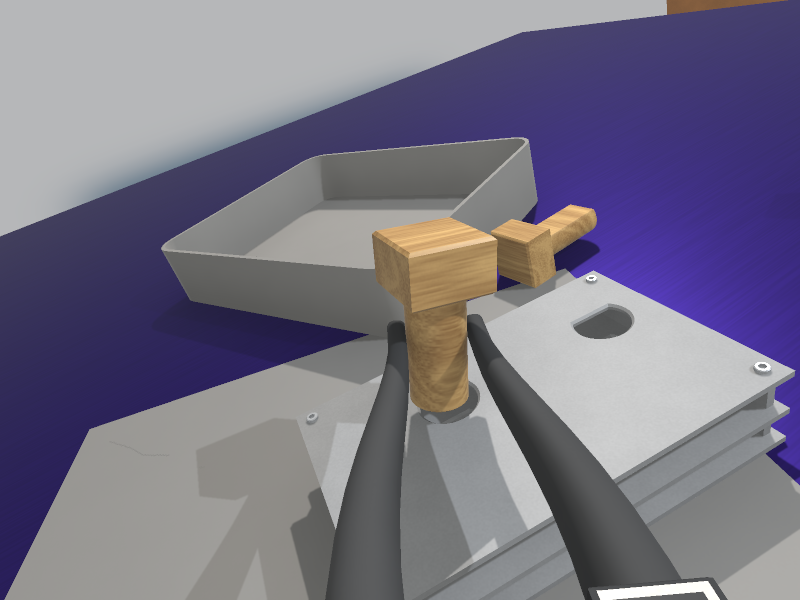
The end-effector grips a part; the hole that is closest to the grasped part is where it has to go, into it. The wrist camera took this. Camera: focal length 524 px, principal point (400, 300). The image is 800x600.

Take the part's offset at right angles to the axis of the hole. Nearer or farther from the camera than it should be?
nearer
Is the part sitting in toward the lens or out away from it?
in
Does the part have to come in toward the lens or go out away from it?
out
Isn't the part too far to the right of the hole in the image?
No
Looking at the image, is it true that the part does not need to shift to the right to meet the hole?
No
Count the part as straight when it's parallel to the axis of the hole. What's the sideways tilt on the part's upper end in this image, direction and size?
Right, 12°
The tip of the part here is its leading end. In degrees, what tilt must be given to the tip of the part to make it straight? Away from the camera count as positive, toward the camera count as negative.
+6°
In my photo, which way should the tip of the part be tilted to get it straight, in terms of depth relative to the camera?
Away from the camera
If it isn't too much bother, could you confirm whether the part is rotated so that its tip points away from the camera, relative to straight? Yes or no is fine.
No
